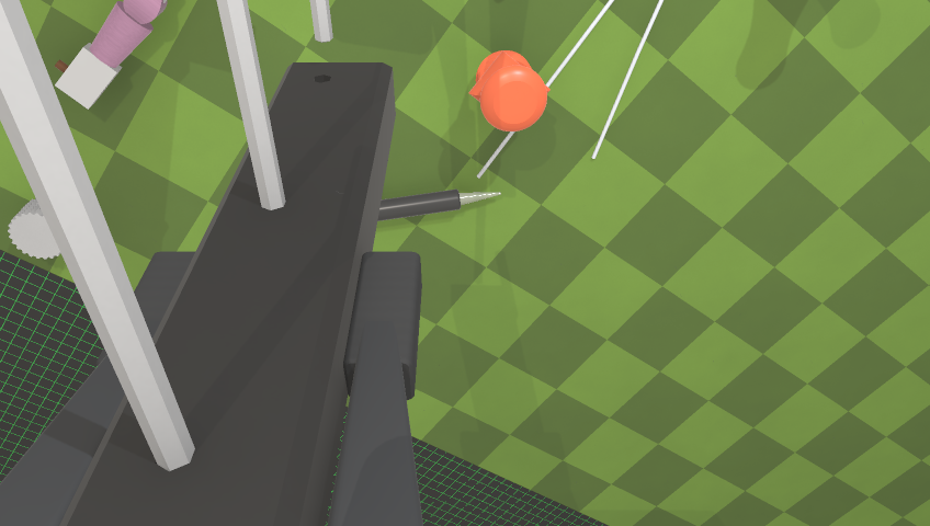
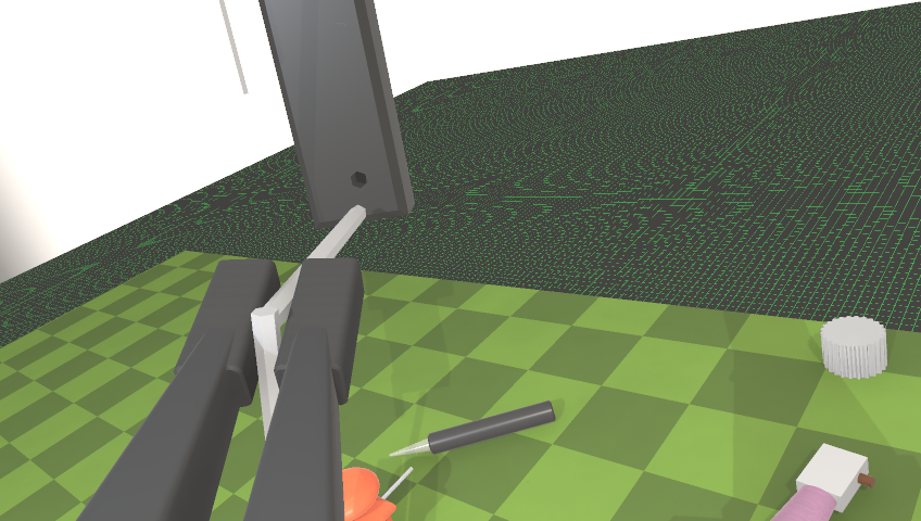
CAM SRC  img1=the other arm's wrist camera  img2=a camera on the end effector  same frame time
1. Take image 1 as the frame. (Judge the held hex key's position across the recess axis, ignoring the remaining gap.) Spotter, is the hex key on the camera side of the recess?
No

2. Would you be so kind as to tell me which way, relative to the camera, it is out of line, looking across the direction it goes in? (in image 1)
Away from the camera

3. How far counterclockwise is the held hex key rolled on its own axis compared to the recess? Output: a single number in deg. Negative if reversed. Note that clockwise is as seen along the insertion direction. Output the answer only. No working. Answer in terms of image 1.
-10

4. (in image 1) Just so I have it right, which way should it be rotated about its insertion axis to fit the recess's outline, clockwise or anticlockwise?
Anticlockwise
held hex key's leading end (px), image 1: [324, 39]
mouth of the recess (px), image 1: [321, 78]
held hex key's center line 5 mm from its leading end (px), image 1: [321, 19]
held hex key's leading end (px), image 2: [358, 212]
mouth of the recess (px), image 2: [358, 179]
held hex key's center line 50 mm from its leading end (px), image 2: [308, 273]
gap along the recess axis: 6.9 mm
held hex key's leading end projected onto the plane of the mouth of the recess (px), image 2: [363, 206]
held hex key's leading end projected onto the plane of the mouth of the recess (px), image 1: [327, 66]

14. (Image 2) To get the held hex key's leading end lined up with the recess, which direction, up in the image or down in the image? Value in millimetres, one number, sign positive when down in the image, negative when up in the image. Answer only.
-7.6

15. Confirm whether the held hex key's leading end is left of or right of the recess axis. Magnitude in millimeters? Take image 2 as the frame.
right, 1.1 mm

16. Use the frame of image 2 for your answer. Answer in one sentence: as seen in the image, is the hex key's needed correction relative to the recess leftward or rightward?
Its needed correction is leftward.
